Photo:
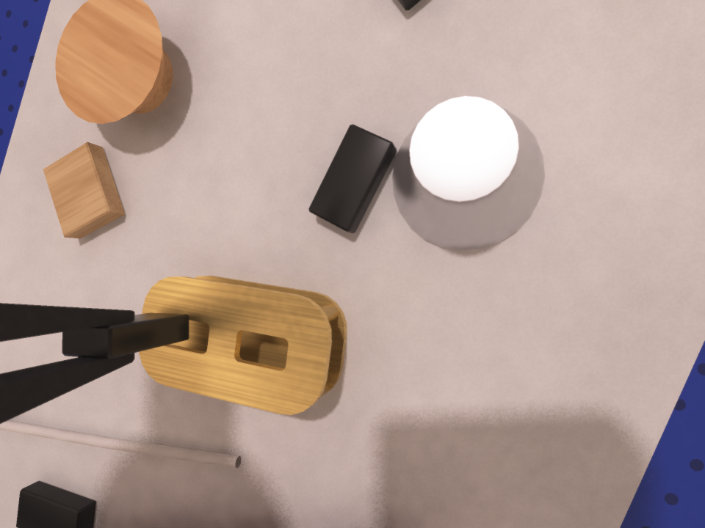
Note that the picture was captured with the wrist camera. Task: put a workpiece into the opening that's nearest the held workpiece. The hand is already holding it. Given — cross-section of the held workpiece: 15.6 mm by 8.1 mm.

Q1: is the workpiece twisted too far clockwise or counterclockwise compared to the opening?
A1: counterclockwise

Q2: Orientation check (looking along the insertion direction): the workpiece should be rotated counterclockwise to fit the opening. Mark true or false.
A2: False

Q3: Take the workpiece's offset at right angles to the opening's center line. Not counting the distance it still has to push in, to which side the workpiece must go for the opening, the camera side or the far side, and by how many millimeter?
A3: To the camera side, 4 mm.

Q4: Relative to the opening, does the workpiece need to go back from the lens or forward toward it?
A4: Forward toward the lens, 4 mm.

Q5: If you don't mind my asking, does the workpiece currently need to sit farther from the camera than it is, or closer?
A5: closer

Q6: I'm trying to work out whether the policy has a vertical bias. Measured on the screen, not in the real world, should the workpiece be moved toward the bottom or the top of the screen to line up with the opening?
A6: Bottom
